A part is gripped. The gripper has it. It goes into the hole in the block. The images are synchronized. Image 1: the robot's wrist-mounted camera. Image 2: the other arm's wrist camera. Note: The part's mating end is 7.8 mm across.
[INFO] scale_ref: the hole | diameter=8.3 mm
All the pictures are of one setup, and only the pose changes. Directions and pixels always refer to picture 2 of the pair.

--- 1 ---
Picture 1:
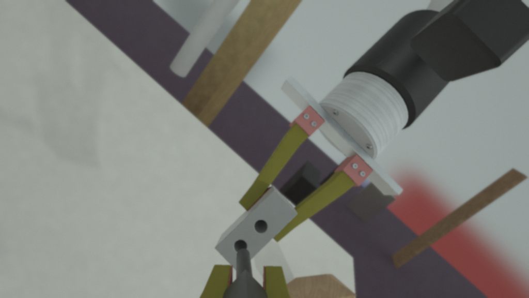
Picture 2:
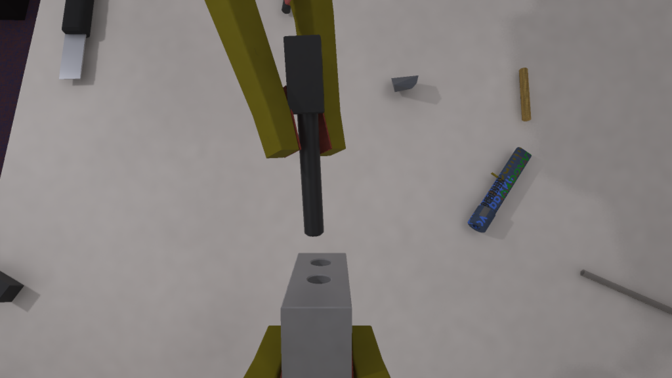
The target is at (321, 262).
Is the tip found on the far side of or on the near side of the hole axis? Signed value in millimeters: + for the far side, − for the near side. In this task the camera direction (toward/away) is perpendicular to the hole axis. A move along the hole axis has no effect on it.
-1
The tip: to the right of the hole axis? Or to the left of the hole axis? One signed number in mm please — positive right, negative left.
-3
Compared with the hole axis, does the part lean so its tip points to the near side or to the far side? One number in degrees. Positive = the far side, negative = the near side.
4
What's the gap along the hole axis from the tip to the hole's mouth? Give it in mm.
12 mm

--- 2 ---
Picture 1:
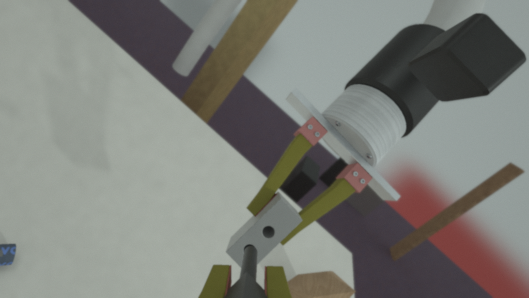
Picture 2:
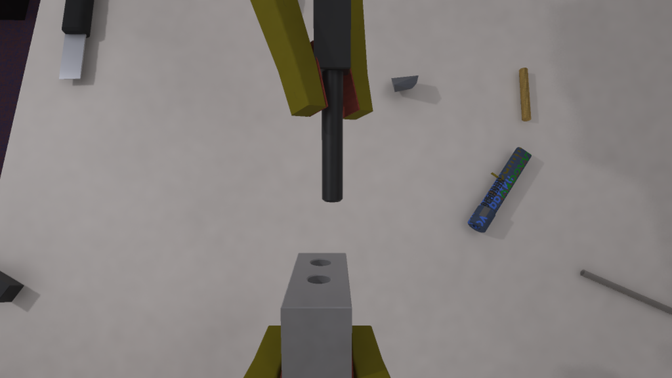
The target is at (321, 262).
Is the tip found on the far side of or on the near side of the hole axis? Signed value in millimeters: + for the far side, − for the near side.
-7
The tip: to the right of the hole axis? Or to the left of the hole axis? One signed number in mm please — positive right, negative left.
4
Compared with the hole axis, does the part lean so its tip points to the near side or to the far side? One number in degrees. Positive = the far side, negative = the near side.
0
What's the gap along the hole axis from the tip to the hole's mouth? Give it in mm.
26 mm

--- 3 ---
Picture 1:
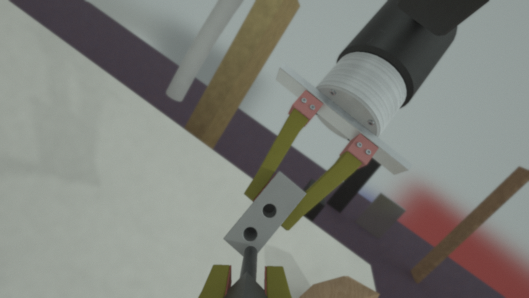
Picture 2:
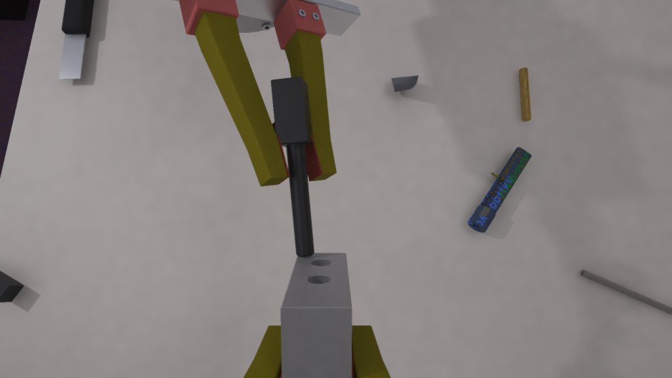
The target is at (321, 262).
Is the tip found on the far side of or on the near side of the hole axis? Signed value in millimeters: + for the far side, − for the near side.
8
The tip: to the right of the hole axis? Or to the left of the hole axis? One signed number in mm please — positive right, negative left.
-6
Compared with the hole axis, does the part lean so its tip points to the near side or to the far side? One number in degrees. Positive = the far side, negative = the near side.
-5
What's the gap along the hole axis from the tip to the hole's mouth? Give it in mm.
1 mm

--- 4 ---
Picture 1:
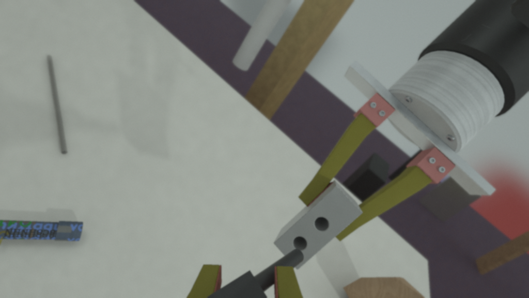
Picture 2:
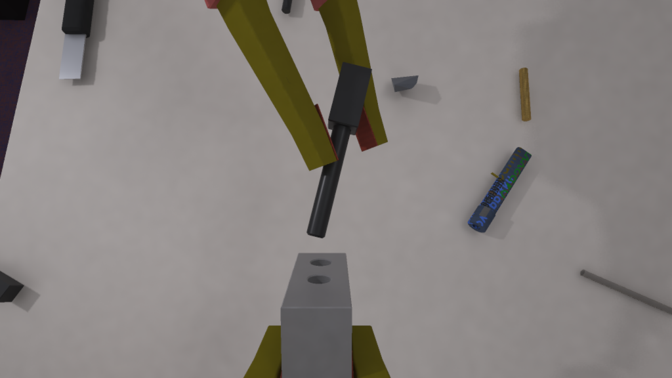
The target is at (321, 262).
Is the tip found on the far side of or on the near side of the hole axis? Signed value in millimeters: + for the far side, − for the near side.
3
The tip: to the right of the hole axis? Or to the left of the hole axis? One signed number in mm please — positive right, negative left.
-2
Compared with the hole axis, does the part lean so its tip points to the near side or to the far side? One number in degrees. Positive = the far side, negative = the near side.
-14
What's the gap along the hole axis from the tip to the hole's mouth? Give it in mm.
10 mm
